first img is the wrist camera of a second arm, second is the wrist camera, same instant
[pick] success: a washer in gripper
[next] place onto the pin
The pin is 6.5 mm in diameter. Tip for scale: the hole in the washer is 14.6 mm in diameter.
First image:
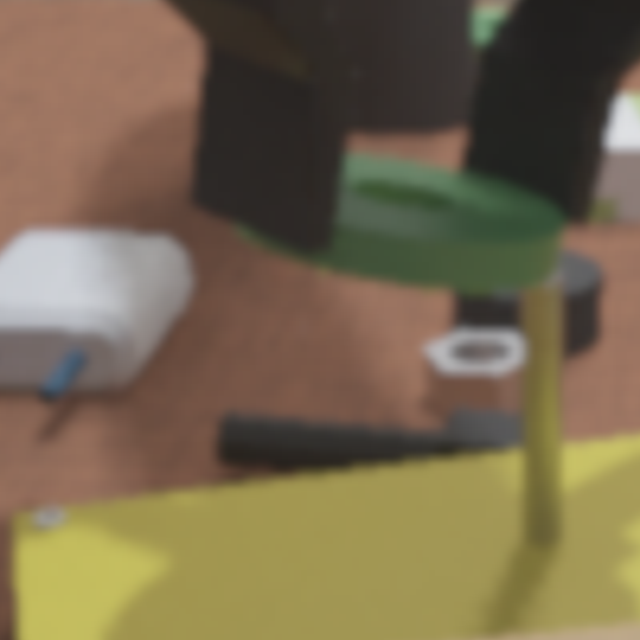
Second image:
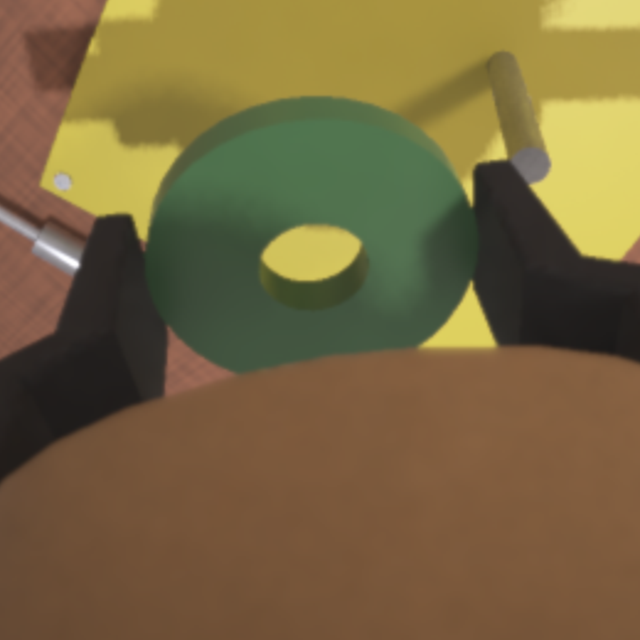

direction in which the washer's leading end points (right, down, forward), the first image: [-0.18, 0.97, 0.15]
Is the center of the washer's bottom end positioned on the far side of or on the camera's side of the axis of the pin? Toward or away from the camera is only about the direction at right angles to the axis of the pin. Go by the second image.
far side
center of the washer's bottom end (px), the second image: (309, 240)
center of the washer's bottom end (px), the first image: (393, 241)
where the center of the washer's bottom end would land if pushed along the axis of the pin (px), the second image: (321, 186)
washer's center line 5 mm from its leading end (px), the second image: (313, 262)
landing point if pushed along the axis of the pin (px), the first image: (395, 344)
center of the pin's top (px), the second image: (530, 166)
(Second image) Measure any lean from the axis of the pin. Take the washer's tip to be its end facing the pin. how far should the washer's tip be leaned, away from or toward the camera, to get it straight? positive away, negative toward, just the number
+3°
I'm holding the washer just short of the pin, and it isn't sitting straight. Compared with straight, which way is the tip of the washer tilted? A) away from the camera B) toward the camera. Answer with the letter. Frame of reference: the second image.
B
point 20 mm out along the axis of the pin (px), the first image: (542, 146)
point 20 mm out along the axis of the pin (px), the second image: (550, 239)
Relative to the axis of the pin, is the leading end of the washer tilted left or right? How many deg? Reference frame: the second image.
12° left
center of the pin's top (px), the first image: (542, 276)
